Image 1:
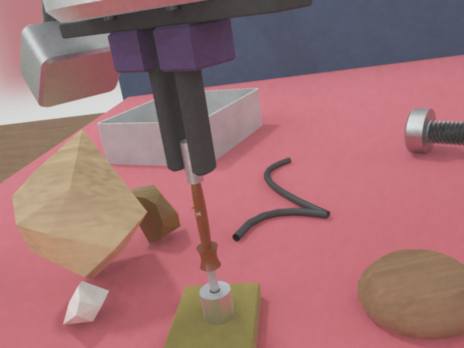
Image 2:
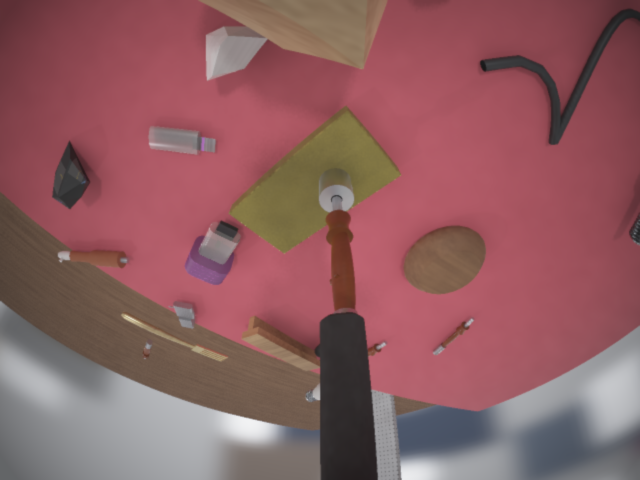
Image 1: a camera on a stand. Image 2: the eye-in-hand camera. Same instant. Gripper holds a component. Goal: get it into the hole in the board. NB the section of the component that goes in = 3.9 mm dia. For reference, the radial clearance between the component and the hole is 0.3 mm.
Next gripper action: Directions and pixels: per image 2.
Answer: It's lined up and straight, so push it straight in.
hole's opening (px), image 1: (214, 290)
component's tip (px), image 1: (214, 289)
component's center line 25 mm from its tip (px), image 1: (206, 241)
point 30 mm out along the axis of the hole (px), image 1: (204, 231)
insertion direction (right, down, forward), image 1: [0.14, 0.93, 0.34]
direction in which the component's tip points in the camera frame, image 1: [0.14, 0.93, 0.34]
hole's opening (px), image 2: (336, 199)
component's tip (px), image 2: (336, 199)
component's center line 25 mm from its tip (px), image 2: (340, 242)
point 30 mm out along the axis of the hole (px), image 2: (340, 253)
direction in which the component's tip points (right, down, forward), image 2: [0.00, -0.69, 0.72]
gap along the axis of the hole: 0.1 mm
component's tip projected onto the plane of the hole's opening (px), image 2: (336, 199)
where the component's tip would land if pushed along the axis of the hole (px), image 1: (214, 290)
